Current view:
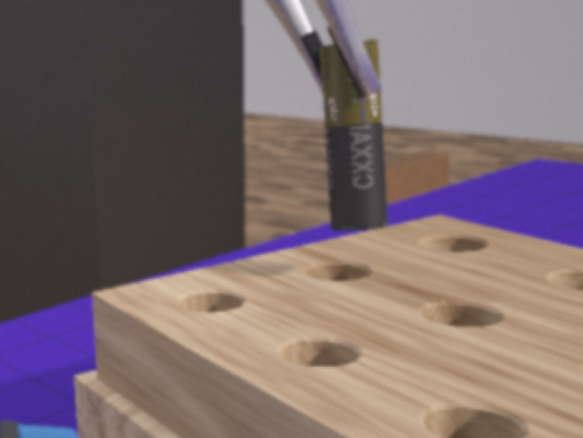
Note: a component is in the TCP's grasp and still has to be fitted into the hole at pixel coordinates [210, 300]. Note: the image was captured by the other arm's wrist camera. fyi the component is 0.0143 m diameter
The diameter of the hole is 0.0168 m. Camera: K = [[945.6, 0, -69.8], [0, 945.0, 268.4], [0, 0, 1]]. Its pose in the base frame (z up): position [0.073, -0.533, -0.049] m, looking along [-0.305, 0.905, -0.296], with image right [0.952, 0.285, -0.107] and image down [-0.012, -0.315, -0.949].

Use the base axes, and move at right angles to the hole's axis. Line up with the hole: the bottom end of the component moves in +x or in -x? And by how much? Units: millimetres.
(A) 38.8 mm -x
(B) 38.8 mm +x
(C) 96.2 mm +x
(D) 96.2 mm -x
A
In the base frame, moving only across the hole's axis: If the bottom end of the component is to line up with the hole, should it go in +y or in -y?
-y
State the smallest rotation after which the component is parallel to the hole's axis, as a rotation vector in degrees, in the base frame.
[11, 3, 0]
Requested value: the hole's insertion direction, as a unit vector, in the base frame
[0.00, 0.00, -1.00]
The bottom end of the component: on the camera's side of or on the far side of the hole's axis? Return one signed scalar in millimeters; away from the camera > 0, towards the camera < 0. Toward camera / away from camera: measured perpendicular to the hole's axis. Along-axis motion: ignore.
17.7
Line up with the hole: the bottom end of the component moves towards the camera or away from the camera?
Towards
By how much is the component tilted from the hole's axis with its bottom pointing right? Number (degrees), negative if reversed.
4
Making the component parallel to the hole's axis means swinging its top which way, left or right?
Right
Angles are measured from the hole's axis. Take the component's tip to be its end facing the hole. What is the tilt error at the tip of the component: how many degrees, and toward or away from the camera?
11° toward the camera
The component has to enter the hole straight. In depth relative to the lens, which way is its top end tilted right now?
Away from the lens
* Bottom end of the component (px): (359,228)
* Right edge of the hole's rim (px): (242,300)
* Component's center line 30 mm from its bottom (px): (352,118)
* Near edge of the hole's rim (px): (208,311)
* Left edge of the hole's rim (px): (179,299)
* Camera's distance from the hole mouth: 27.1 cm
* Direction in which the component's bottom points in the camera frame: [0.10, 0.99, 0.10]
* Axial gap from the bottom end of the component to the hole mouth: 14.9 mm
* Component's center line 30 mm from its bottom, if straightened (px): (362,119)
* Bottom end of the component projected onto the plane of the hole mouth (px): (357,280)
